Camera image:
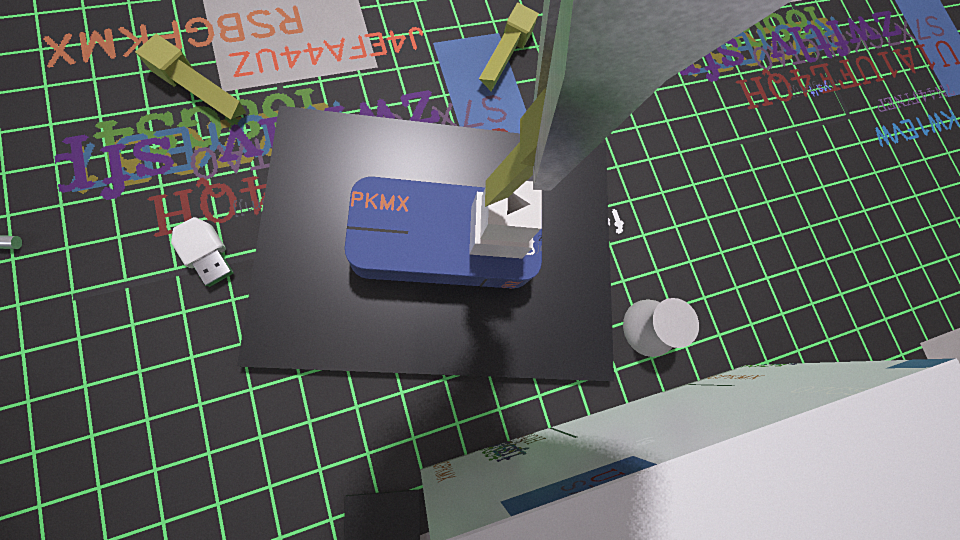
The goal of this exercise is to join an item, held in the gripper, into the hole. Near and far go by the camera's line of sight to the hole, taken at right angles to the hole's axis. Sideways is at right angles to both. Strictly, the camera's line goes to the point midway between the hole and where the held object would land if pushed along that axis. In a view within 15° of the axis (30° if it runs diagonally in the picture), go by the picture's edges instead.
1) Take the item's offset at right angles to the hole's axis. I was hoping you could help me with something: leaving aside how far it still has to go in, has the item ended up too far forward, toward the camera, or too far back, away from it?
forward
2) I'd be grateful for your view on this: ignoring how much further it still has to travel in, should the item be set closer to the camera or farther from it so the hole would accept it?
farther
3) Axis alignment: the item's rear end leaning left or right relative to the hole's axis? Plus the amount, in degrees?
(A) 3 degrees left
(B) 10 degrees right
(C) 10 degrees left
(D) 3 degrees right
B
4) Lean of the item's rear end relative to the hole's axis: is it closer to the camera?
no
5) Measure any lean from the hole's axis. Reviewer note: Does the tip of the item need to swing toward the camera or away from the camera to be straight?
The tip needs to swing 5° away from the camera.
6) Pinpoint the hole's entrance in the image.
(515, 202)
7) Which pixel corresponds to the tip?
(492, 195)
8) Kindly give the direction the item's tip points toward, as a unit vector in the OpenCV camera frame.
[-0.34, 0.22, 0.92]
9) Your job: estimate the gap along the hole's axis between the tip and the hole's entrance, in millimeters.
9.6 mm
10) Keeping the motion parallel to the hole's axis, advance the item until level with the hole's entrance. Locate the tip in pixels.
(488, 205)
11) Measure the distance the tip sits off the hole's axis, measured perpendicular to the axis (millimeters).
10.6 mm
